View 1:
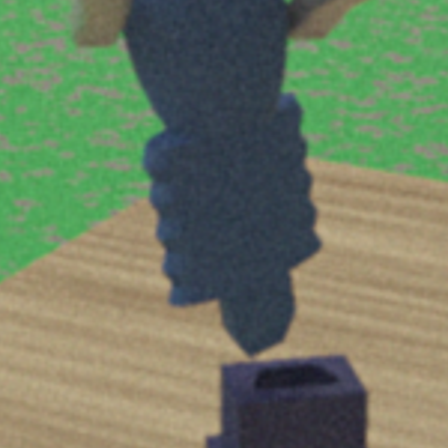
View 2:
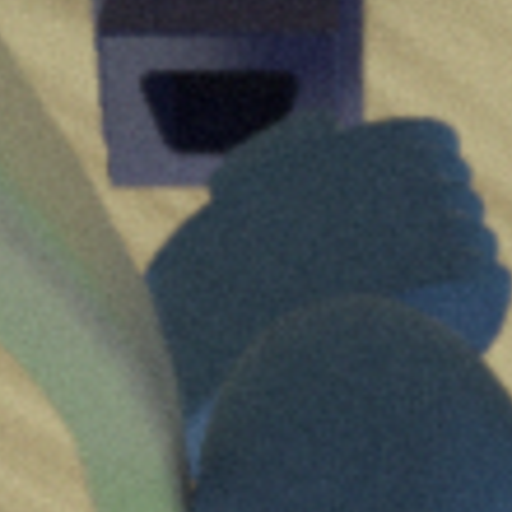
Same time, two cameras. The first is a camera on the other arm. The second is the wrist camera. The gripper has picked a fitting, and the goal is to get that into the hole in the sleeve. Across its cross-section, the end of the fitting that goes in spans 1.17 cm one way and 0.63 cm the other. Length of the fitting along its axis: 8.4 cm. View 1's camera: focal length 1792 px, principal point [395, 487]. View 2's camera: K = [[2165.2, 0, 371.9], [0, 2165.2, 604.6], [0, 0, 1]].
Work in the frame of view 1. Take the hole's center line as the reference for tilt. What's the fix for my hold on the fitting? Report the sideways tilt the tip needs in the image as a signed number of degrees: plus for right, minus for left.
-8.9°
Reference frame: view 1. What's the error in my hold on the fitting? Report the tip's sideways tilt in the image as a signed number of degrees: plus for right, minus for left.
8.9°
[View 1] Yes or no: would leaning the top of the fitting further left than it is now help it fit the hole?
no
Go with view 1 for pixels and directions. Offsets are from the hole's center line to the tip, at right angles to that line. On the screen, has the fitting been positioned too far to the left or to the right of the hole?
It has been positioned too far to the left.
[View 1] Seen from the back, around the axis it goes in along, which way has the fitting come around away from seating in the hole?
Counterclockwise
